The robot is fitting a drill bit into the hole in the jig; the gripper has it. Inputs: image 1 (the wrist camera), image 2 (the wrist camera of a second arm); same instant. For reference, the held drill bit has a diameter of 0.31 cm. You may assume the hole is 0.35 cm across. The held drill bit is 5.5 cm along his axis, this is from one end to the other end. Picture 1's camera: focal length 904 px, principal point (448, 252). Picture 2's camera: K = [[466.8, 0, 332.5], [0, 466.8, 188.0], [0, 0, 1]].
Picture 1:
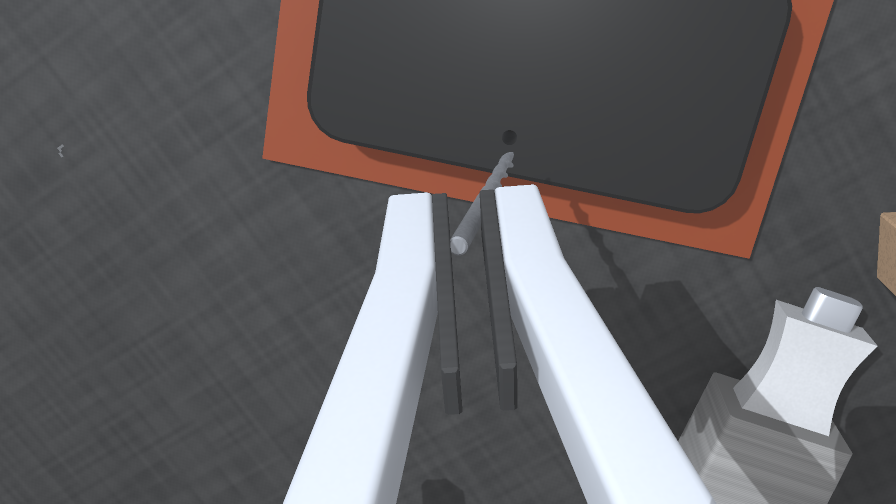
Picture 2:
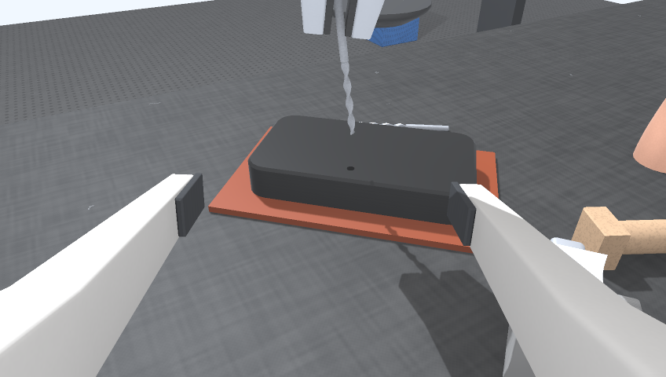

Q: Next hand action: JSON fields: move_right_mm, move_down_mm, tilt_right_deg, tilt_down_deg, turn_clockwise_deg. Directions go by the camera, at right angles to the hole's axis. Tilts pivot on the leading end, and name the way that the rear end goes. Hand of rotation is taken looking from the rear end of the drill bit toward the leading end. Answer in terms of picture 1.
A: {"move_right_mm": -0.4, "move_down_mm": -0.5, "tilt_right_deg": 7, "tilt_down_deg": -1, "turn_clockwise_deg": 0}
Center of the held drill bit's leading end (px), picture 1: (509, 158)
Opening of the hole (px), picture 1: (509, 137)
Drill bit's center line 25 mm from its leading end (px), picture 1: (489, 191)
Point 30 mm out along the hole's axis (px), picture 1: (506, 170)
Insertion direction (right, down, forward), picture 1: [0.09, -0.34, 0.94]
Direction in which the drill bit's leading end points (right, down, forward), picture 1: [0.21, -0.34, 0.92]
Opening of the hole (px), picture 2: (350, 168)
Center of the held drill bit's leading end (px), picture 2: (352, 132)
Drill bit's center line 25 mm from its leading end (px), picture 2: (346, 75)
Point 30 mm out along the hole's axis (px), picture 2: (352, 104)
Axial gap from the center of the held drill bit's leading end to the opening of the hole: 18 mm
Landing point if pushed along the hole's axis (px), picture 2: (351, 169)
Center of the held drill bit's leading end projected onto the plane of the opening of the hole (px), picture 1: (511, 139)
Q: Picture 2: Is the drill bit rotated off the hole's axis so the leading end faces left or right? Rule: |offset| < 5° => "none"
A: Right
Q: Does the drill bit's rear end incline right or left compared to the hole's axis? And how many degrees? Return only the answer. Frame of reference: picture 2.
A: 7° left
